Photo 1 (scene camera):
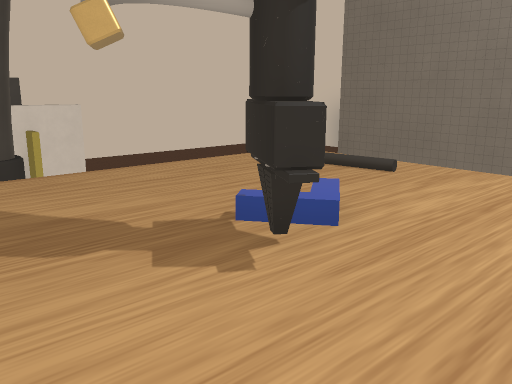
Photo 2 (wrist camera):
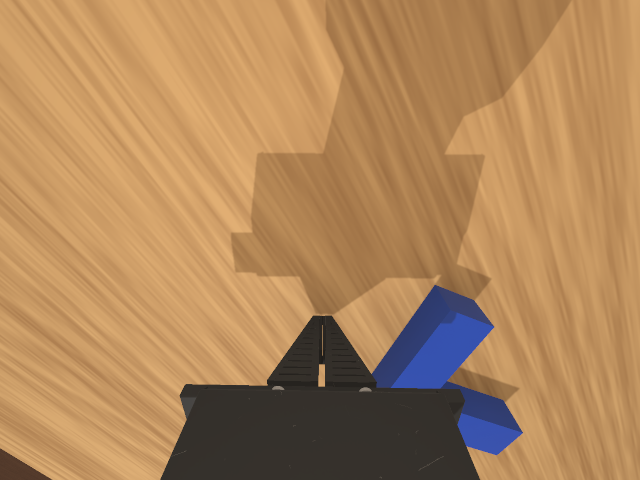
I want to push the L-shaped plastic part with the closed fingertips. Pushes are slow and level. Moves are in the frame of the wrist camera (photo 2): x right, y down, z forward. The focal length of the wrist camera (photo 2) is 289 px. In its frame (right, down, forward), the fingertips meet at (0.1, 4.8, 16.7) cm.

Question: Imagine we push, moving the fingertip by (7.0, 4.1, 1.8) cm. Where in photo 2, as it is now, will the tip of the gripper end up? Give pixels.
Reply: (431, 379)

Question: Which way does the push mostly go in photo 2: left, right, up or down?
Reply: right

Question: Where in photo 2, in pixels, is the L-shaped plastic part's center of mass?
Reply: (436, 384)

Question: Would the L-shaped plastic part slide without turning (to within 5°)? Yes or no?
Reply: Yes
